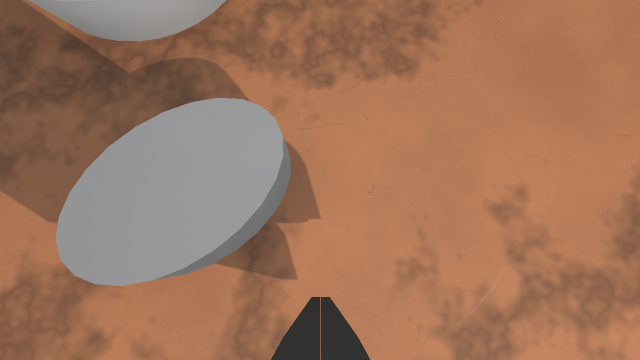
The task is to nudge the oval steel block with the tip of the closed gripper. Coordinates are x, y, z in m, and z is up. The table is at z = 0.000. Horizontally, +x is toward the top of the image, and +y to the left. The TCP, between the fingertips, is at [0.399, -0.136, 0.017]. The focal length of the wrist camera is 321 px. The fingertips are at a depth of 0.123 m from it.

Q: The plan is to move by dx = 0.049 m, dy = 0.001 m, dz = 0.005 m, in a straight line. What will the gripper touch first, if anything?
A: Nothing
